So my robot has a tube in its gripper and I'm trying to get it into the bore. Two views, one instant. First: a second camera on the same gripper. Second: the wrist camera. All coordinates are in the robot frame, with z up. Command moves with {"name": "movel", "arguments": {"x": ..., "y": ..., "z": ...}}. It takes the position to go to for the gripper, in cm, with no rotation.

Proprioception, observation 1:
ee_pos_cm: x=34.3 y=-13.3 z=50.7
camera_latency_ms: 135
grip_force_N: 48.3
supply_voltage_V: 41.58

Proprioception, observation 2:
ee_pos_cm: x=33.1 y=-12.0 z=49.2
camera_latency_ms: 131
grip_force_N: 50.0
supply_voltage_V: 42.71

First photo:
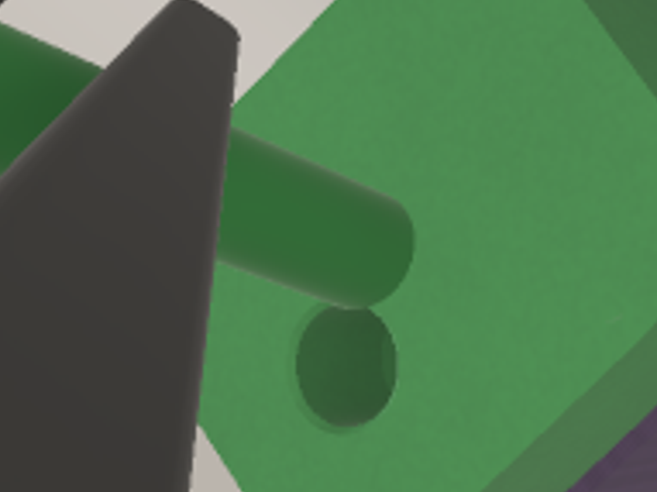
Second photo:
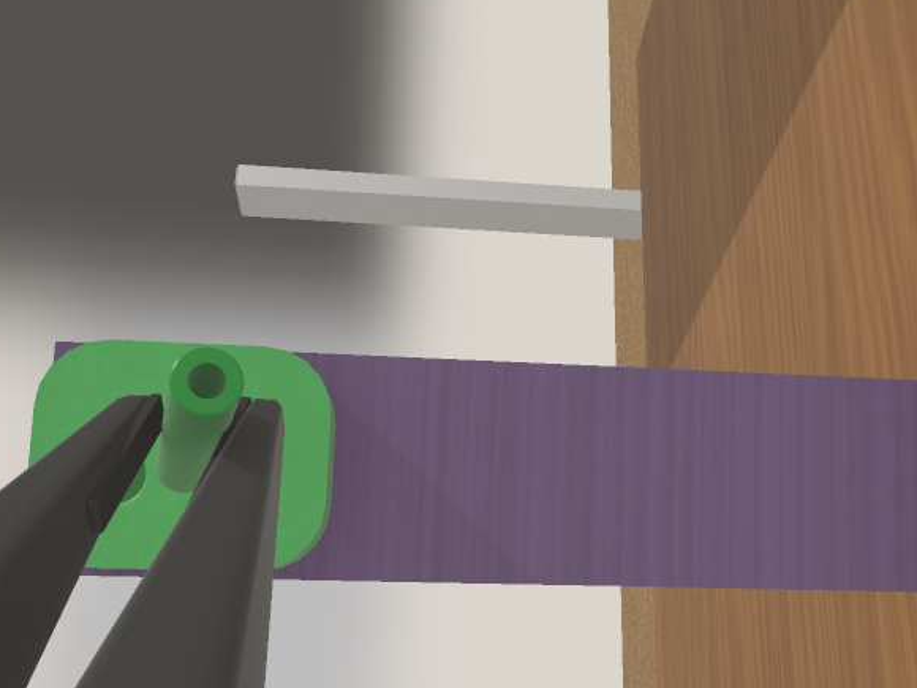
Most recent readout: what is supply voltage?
42.71 V
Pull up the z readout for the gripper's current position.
49.2
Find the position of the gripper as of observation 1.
x=34.3 y=-13.3 z=50.7
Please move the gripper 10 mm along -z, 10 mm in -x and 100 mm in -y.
{"name": "movel", "arguments": {"x": 32.1, "y": -22.0, "z": 48.2}}
